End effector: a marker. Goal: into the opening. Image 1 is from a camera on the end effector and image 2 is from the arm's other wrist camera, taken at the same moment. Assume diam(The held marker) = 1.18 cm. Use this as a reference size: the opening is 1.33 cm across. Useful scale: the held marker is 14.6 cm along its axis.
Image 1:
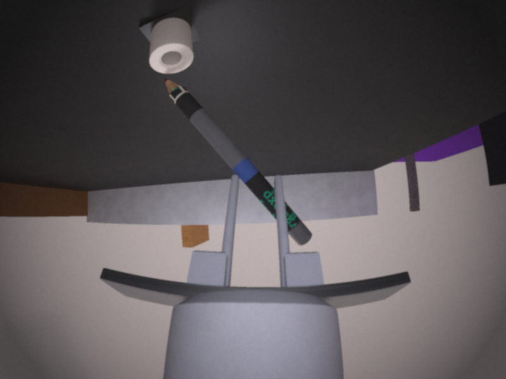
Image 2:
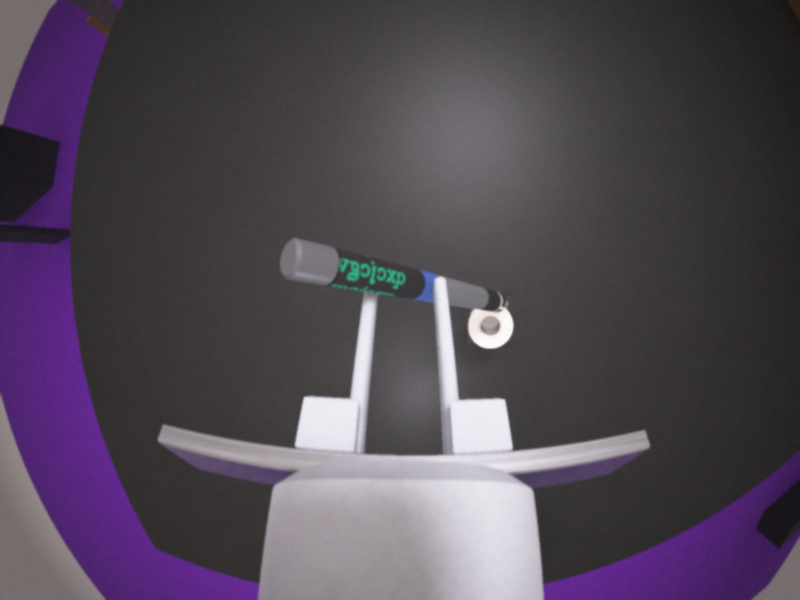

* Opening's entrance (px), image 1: [171, 59]
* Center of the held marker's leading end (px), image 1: [164, 78]
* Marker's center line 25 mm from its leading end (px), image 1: [184, 101]
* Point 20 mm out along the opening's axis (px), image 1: [172, 82]
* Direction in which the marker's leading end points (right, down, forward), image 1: [-0.65, -0.75, -0.08]
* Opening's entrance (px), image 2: [490, 326]
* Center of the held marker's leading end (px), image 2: [507, 304]
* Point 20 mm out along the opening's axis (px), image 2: [491, 332]
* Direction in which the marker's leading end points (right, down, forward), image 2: [0.67, 0.10, 0.73]
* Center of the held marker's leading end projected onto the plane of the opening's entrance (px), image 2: [507, 304]
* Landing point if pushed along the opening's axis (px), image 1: [164, 76]

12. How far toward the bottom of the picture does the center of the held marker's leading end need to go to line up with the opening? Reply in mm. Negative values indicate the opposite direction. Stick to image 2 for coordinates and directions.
14.1

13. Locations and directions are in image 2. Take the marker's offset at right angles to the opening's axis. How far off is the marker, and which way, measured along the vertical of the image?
14.1 mm toward the top

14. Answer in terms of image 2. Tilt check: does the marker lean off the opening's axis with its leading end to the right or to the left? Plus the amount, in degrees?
28.3° right

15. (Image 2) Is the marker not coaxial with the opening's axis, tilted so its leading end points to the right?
Yes

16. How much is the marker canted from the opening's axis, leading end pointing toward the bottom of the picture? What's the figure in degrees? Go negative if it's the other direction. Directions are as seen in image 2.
9.6

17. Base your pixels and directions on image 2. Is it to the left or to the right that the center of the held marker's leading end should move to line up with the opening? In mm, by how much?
10.3 mm left

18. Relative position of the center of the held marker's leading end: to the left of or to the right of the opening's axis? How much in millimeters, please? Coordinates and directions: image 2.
10.3 mm right

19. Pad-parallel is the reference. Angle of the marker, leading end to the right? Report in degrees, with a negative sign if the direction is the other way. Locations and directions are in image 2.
41.3
